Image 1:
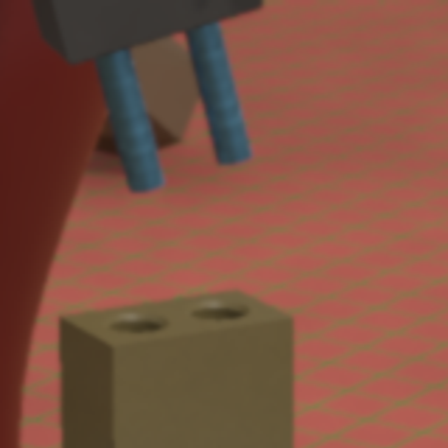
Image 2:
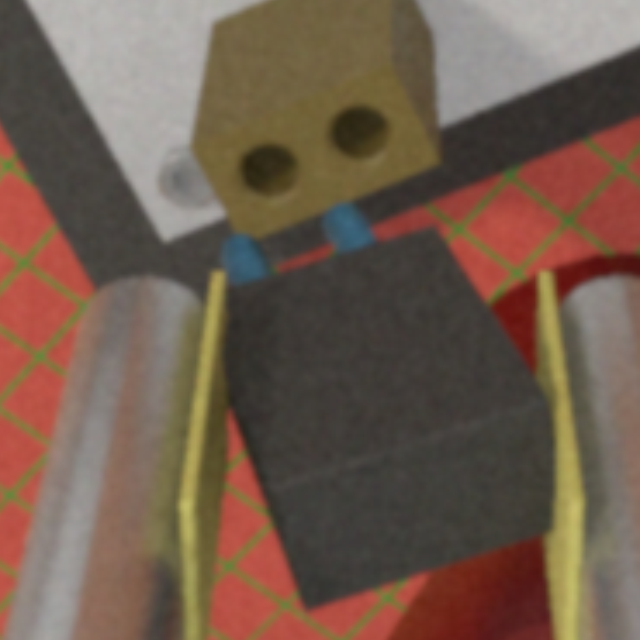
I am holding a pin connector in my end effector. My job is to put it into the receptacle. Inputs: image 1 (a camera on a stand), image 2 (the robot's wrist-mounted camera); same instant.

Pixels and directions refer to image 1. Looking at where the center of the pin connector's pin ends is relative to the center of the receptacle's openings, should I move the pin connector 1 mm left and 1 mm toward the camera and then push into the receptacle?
No. Swing the pin connector's rear end 14 deg right and 5 deg away from the camera, pivoting on its leading end. Roll it 13 deg counterclockwise, as seen from its rear end. Then make that move, and slide it straight in.
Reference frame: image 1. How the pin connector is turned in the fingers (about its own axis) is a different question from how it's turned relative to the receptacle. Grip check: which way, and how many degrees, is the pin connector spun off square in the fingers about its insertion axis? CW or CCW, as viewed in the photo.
CCW 12°
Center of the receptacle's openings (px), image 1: (177, 316)
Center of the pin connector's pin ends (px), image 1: (191, 172)
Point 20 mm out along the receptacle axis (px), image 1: (175, 89)
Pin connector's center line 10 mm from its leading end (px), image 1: (162, 61)
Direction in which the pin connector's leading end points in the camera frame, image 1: [0.16, 0.86, 0.49]
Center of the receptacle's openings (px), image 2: (315, 155)
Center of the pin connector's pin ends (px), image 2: (292, 237)
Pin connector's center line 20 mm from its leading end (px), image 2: (353, 358)
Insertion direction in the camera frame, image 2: [0.00, -0.36, 0.93]
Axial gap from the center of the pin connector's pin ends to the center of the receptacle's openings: 13 mm
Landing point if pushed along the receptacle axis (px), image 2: (298, 162)
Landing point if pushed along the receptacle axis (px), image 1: (192, 314)
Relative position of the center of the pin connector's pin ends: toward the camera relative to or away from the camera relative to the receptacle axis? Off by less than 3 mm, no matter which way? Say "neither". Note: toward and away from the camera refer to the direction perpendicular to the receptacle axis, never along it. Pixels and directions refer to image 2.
neither
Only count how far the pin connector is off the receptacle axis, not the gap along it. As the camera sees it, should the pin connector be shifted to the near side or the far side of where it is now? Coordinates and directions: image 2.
the near side
